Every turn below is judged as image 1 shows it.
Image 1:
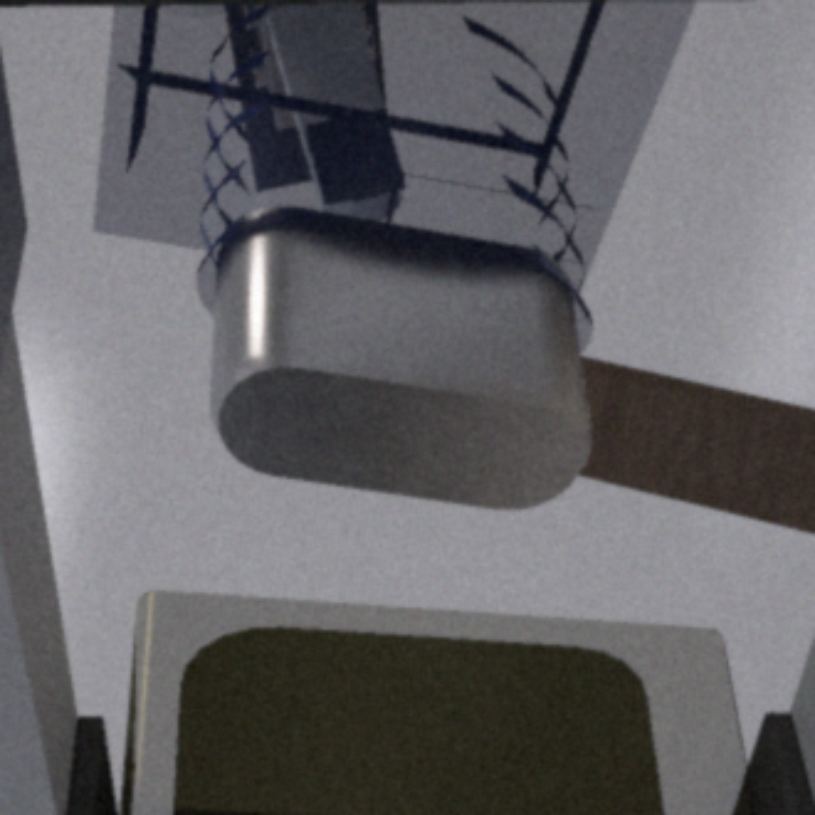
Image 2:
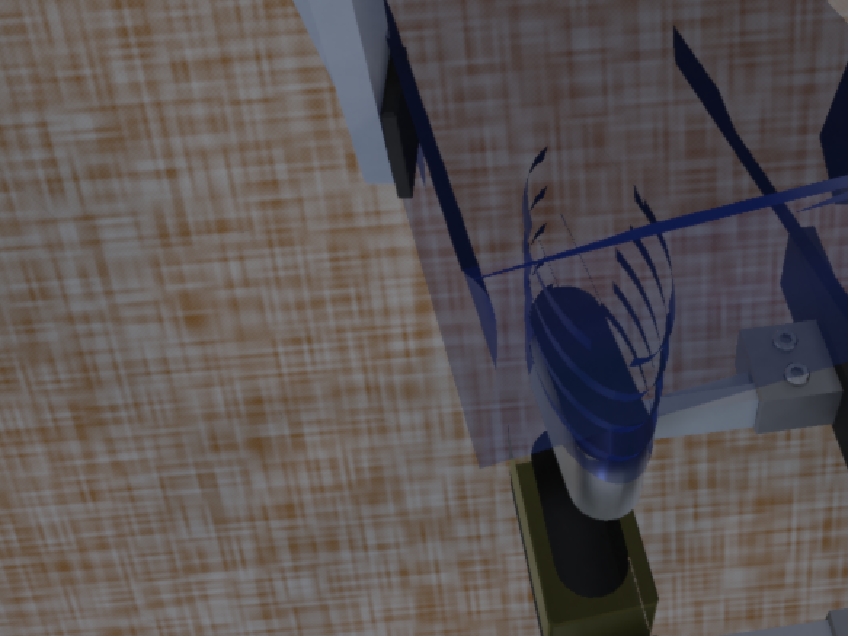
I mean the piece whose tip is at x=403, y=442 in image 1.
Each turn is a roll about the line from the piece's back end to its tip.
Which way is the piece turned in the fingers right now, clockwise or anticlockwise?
clockwise
